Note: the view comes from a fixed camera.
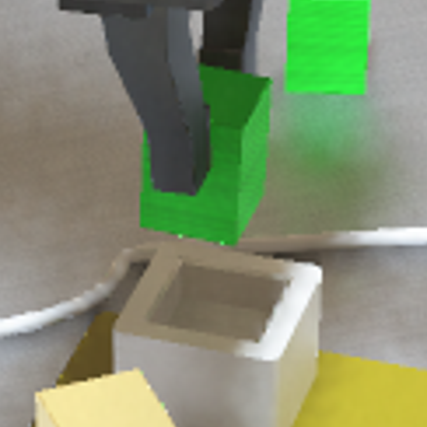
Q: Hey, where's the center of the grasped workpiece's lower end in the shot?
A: [202, 211]

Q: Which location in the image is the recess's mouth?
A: [218, 298]

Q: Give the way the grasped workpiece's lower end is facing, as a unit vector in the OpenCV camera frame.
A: [0.03, 0.76, 0.65]

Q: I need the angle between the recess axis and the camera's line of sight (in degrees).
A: 54.9°

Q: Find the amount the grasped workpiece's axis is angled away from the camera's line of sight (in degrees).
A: 55.9°

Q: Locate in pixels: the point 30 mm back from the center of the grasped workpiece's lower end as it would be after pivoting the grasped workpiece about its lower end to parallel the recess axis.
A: [203, 99]

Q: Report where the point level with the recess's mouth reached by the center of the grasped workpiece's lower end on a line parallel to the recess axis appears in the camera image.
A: [201, 295]

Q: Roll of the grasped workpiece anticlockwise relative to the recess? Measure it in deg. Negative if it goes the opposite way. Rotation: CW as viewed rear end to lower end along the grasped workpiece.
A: -0.1

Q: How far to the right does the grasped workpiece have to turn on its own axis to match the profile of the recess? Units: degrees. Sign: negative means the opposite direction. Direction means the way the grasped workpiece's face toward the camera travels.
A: 0.1

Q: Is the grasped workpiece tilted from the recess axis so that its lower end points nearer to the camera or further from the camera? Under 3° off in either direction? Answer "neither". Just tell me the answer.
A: neither

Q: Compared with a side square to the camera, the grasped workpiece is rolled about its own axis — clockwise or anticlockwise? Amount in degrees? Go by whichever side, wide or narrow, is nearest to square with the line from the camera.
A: Clockwise, 15.8°
